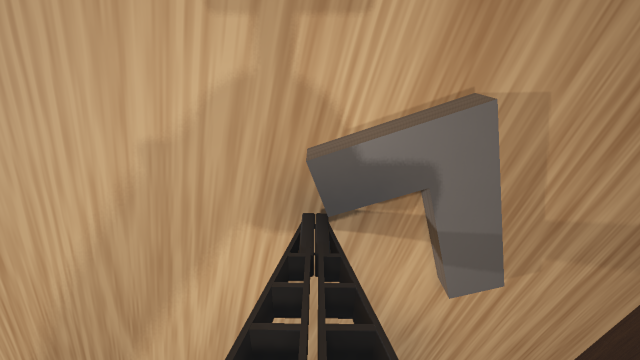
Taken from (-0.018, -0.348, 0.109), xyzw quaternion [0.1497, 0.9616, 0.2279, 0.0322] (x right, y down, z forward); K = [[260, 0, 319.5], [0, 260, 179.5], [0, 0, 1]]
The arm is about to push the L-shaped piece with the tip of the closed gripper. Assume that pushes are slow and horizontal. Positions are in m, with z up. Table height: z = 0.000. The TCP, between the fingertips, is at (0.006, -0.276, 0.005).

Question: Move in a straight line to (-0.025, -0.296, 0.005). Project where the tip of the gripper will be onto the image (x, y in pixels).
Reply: (368, 170)

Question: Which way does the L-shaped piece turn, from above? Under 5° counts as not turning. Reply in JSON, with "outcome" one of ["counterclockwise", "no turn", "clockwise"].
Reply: {"outcome": "clockwise"}
